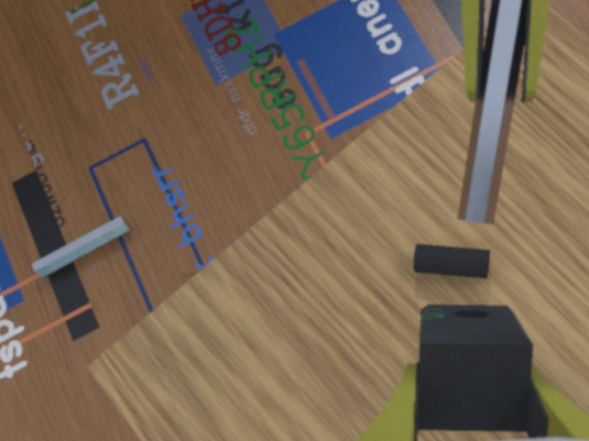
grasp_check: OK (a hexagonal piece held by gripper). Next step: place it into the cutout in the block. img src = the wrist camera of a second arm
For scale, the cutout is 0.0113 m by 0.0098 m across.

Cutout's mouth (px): (471, 313)
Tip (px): (475, 221)
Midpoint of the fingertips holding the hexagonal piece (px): (500, 100)
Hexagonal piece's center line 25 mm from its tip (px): (491, 126)
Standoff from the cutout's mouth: 25.9 mm
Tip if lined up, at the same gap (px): (475, 222)
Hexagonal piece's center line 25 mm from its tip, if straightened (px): (479, 124)
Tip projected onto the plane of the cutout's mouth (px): (471, 313)
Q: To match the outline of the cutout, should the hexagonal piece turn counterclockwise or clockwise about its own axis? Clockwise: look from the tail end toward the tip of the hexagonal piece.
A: Counterclockwise
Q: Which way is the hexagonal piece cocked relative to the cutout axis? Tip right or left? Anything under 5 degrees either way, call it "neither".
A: Left
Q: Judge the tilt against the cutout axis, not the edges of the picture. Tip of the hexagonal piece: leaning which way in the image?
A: Left
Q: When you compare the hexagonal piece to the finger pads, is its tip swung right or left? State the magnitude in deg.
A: 7 degrees left
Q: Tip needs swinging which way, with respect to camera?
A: Away from the camera.
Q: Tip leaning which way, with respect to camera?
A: Toward the camera.
